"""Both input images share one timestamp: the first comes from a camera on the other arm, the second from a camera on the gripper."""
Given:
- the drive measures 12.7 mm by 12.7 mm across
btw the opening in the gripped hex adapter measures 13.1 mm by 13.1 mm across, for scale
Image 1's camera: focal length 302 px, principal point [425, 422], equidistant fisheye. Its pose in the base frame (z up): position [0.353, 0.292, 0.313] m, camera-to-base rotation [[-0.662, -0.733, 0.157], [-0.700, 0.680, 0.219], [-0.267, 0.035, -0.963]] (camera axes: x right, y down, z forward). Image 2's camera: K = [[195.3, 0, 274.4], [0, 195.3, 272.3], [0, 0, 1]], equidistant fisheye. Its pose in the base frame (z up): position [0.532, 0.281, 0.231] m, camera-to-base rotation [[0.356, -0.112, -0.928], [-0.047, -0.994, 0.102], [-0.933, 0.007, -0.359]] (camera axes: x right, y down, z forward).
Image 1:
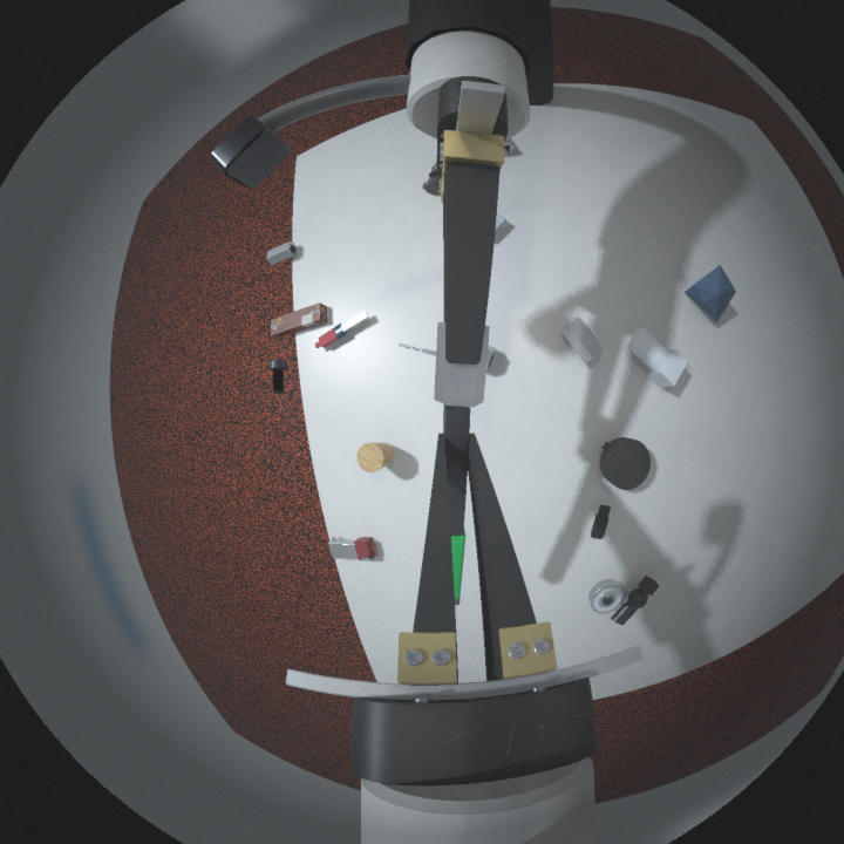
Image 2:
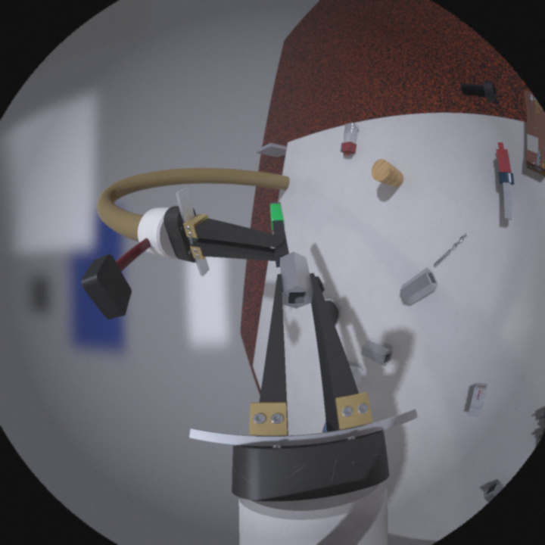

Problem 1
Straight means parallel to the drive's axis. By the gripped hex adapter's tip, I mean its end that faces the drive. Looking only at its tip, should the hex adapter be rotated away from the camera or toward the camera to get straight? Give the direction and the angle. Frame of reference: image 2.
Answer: Away from the camera, 2°

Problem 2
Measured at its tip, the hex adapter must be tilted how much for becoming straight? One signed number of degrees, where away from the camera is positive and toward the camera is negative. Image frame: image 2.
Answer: +2°

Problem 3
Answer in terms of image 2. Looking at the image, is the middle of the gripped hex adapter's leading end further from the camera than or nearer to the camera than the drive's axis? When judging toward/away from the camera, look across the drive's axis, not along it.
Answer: further

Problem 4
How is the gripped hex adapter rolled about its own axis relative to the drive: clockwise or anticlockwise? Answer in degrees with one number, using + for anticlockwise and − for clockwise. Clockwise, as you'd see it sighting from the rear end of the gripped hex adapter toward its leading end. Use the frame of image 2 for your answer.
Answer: -1

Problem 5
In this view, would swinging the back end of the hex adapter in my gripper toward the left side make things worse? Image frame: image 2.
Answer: Yes

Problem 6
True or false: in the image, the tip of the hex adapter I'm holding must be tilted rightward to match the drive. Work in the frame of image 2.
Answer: False
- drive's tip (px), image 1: [456, 406]
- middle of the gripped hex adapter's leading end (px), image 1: [458, 401]
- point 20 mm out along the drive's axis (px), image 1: [457, 367]
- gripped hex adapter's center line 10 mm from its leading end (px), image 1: [460, 382]
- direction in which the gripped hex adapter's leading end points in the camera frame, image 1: [-0.04, 0.95, 0.32]
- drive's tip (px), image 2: [282, 261]
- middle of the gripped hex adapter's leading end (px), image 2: [292, 263]
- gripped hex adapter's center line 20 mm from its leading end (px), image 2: [294, 278]
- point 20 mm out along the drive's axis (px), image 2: [284, 276]
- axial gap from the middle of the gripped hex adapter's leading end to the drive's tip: 0.8 mm
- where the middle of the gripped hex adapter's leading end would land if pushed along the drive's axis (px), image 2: [292, 262]
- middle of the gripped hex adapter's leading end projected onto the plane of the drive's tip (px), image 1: [458, 402]
